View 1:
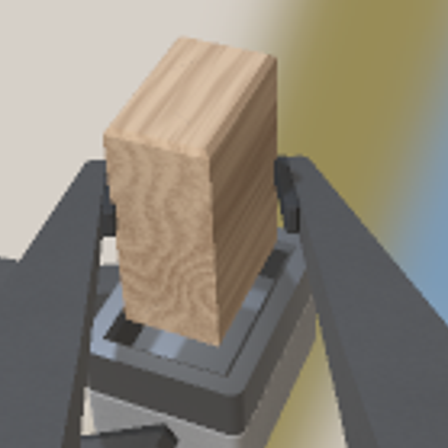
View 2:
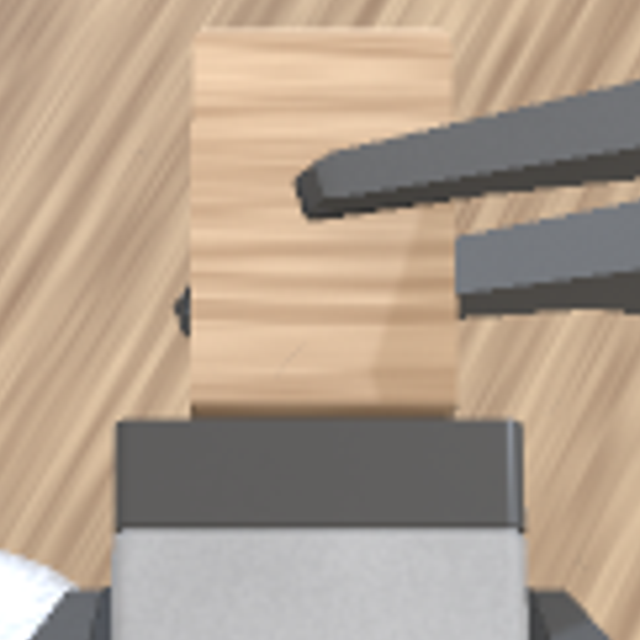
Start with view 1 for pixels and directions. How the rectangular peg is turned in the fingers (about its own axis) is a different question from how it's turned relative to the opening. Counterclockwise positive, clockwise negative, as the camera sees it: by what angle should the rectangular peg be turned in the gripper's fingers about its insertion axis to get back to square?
25.2°
